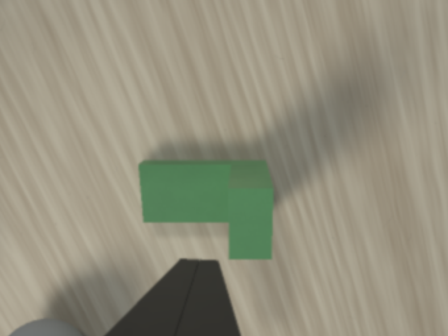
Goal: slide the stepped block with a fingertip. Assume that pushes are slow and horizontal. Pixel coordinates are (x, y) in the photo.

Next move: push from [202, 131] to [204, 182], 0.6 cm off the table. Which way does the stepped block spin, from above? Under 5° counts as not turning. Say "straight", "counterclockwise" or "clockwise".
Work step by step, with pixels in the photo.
In the photo, it goes mostly down.
The center of mass is at [227, 199]. Projected to the push's height, it's at [228, 191].
The push's line passes left of the center of mass.
Pushing down, left of the center of mass, turns it counterclockwise.
Answer: counterclockwise
